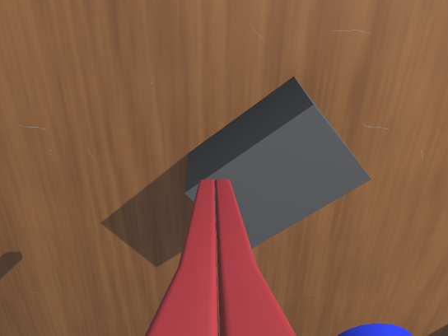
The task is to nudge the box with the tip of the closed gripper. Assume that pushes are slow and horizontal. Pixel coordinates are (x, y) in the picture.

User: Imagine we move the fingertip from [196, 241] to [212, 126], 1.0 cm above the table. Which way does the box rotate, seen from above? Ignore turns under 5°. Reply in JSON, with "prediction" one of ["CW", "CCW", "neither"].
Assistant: {"prediction": "CW"}
